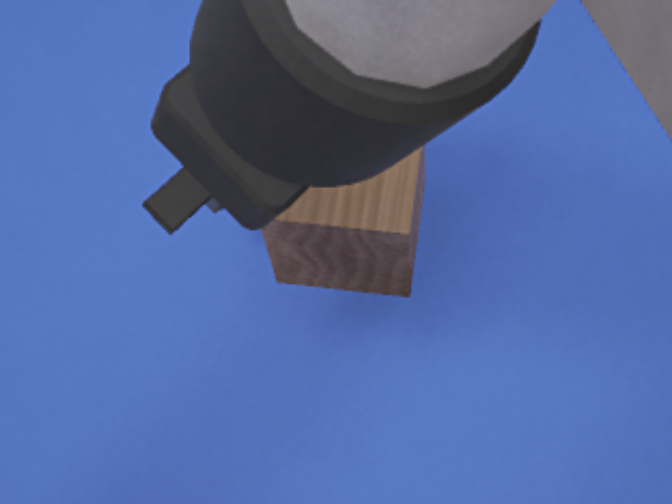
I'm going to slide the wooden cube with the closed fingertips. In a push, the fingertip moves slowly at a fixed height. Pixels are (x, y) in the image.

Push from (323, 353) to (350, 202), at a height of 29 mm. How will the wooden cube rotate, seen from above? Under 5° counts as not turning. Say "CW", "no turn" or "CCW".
no turn
